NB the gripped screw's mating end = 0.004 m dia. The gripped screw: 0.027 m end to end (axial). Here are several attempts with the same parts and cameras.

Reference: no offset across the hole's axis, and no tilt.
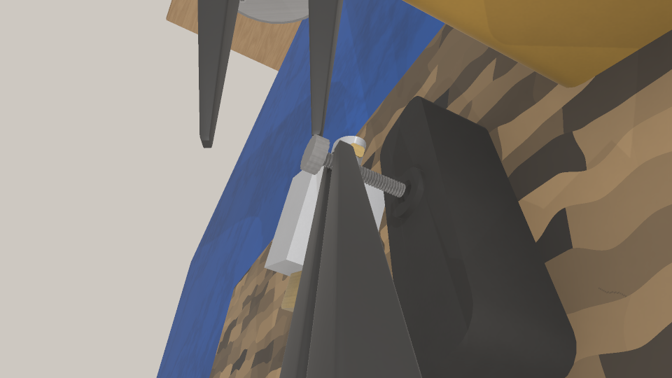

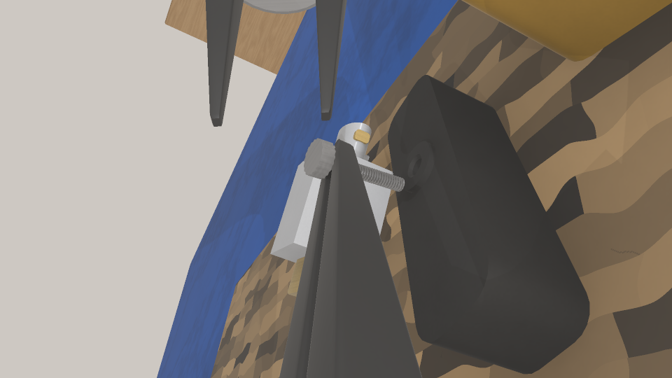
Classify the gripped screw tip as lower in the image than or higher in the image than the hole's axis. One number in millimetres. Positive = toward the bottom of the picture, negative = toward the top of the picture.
6.2
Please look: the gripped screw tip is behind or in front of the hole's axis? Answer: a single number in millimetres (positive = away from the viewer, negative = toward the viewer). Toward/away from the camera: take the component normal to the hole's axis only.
2.2
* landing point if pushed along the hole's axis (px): (402, 185)

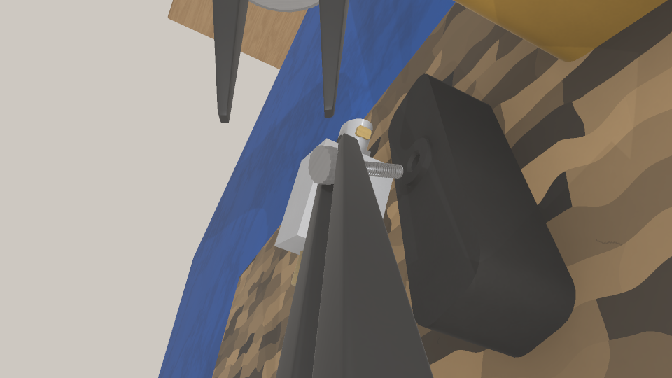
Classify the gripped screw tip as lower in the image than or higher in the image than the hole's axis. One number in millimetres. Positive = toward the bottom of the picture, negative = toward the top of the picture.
4.2
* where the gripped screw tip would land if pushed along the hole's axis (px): (407, 175)

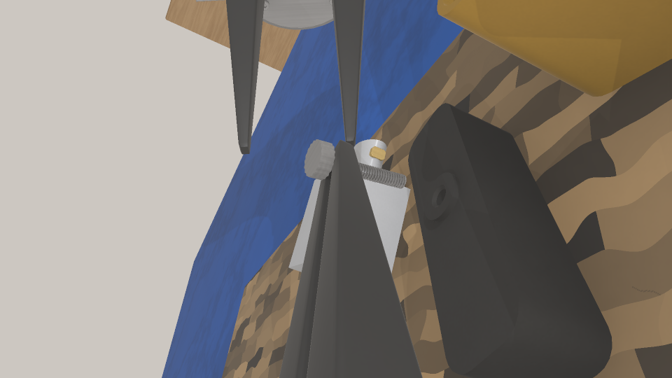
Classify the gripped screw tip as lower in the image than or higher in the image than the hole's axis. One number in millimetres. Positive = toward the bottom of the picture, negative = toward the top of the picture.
0.2
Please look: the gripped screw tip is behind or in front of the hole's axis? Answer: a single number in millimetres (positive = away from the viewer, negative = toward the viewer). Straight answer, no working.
-0.3
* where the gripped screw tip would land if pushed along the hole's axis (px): (438, 196)

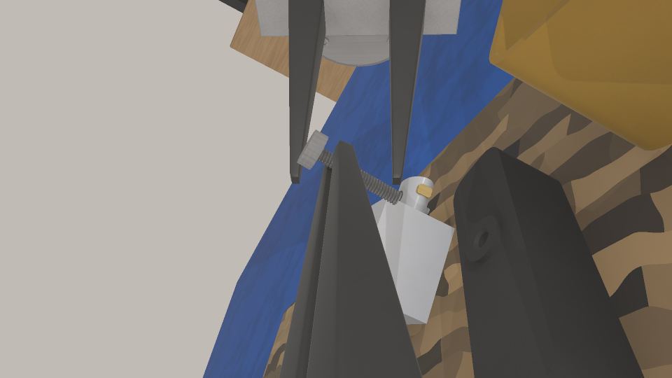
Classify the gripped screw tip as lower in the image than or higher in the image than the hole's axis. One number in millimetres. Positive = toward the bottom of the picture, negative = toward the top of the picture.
0.4
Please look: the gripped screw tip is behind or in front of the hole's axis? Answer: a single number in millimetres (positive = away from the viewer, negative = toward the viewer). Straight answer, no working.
-6.4
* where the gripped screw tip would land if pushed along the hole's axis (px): (490, 244)

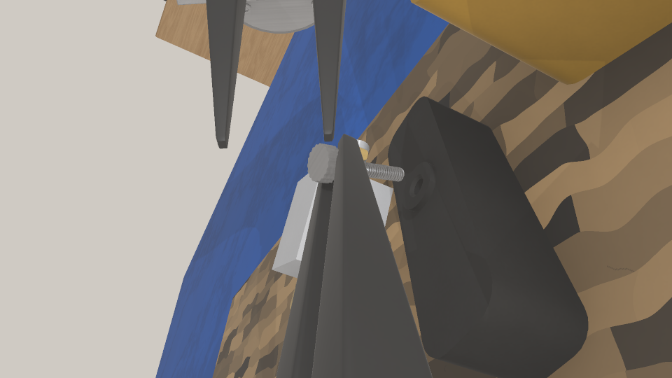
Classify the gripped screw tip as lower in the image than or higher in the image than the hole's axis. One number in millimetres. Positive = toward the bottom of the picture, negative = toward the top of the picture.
-1.0
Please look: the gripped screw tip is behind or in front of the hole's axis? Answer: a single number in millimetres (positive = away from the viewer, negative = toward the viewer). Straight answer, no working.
1.6
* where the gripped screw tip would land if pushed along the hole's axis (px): (415, 181)

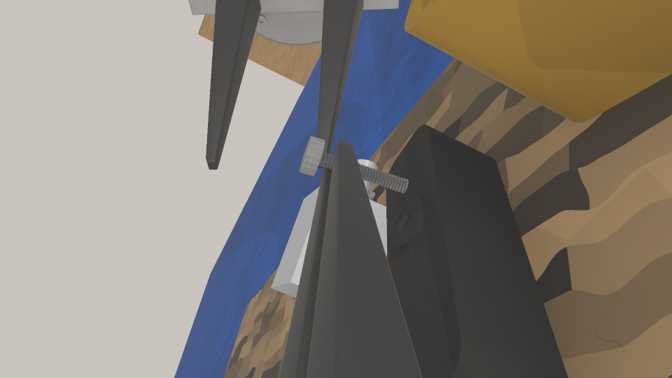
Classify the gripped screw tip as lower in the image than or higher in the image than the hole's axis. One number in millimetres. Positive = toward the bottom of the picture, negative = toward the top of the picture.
-8.6
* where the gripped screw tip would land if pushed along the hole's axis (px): (418, 192)

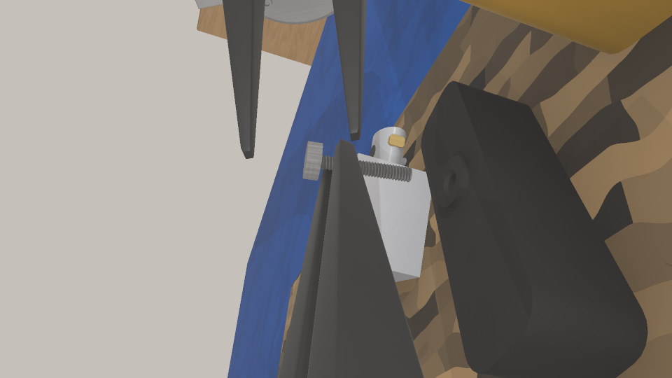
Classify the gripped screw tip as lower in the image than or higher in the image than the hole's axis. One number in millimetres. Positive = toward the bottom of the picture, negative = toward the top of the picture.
1.1
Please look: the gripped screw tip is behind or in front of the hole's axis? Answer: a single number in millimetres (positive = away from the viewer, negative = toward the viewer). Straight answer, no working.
1.0
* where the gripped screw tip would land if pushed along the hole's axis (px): (446, 185)
